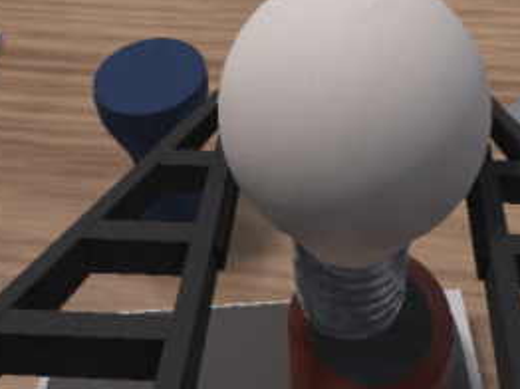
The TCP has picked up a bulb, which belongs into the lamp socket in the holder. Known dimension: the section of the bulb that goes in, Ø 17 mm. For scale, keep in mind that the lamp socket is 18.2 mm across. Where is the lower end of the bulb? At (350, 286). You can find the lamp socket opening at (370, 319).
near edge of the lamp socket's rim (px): (369, 386)
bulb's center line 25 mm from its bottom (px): (352, 171)
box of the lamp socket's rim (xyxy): [309, 261, 432, 386]
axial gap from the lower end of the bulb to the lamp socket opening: 0.0010 m
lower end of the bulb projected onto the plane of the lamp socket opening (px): (350, 290)
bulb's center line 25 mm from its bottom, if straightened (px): (352, 171)

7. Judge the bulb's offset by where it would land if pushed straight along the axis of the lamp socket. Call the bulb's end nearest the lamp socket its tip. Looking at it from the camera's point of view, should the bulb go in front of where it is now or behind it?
front

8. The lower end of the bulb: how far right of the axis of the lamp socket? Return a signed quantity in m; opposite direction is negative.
-0.0032

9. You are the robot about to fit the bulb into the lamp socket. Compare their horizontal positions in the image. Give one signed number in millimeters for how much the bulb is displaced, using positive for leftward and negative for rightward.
+3.2 mm
